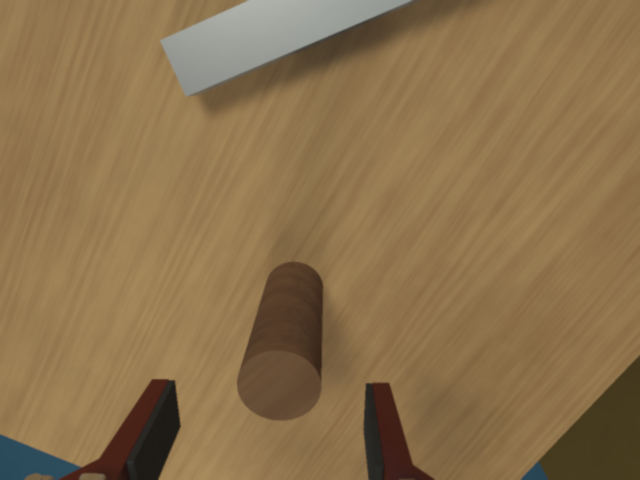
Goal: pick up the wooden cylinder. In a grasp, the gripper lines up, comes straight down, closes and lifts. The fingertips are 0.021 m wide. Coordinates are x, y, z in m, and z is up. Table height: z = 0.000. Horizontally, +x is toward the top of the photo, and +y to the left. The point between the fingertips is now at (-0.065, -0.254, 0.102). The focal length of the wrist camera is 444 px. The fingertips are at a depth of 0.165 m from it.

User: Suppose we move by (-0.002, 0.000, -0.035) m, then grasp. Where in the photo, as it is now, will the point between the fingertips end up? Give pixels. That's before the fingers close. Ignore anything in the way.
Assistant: (280, 354)

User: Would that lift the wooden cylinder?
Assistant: Yes.

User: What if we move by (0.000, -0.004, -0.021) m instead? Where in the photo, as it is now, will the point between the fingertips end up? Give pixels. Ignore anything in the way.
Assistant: (288, 369)

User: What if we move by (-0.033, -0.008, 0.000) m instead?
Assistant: (294, 473)
